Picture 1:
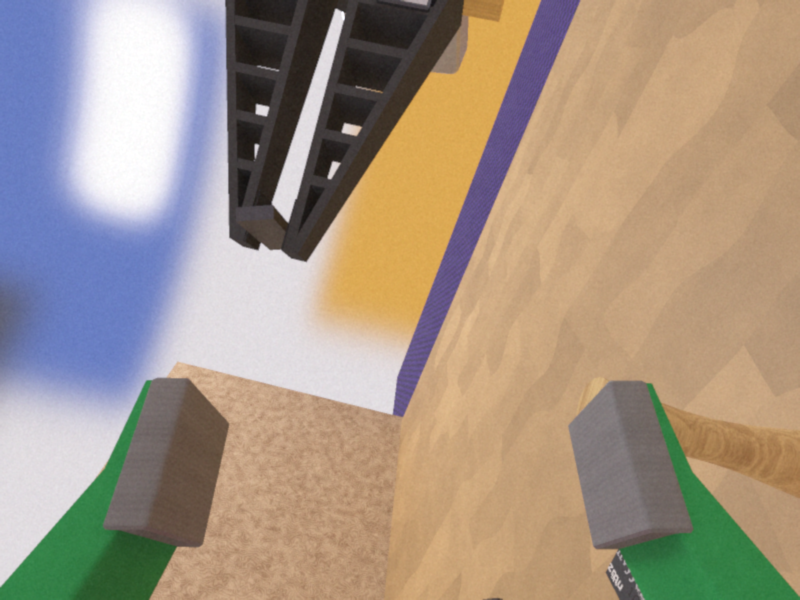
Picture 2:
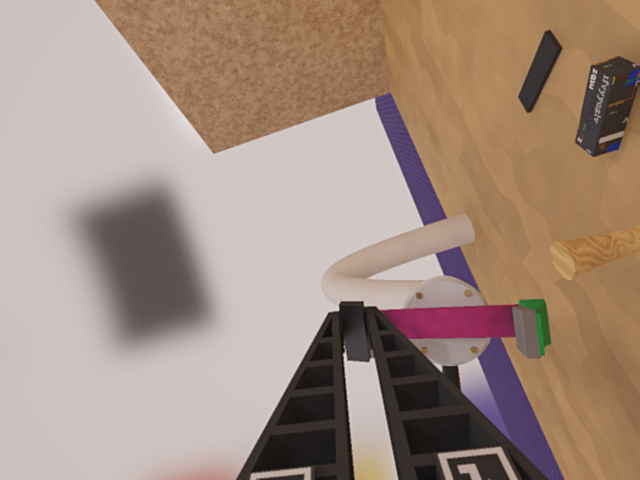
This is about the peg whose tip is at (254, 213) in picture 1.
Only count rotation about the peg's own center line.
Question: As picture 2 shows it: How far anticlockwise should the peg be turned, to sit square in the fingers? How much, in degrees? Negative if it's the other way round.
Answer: 18
